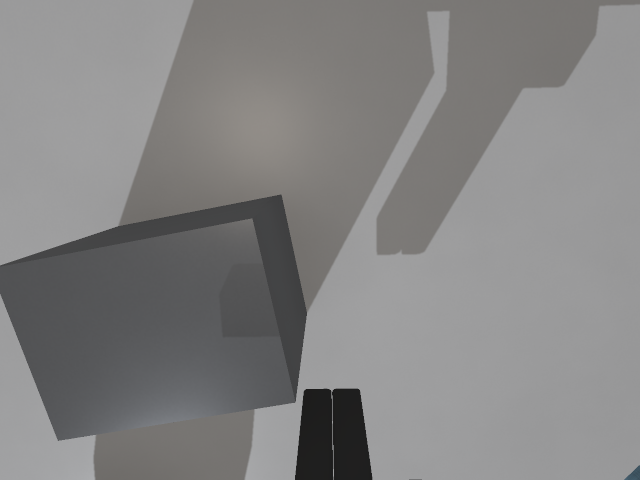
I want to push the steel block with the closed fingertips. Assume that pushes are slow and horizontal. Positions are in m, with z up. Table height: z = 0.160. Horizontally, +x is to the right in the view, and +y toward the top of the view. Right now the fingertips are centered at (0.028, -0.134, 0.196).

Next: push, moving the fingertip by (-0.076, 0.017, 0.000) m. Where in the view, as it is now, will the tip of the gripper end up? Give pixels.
(120, 362)

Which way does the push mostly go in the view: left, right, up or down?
left

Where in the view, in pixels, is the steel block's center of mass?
(188, 296)

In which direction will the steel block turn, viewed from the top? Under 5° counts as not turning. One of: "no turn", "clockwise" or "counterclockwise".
clockwise
